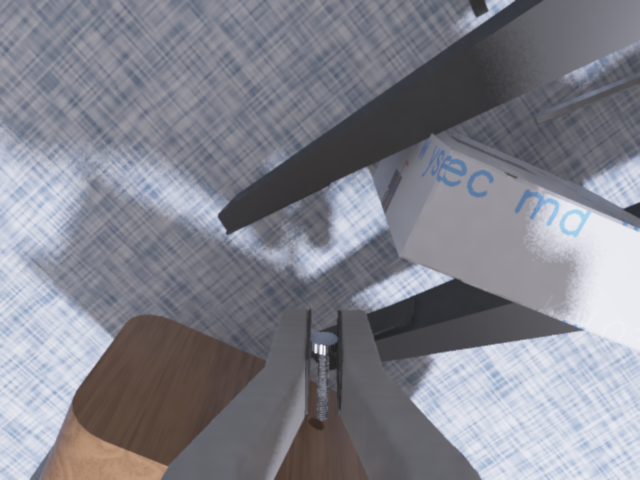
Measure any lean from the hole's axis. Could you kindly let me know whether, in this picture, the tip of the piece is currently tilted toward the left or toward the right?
The tip is tilted toward the right.
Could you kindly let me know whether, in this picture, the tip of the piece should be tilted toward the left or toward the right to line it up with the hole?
The tip should be tilted toward the left.
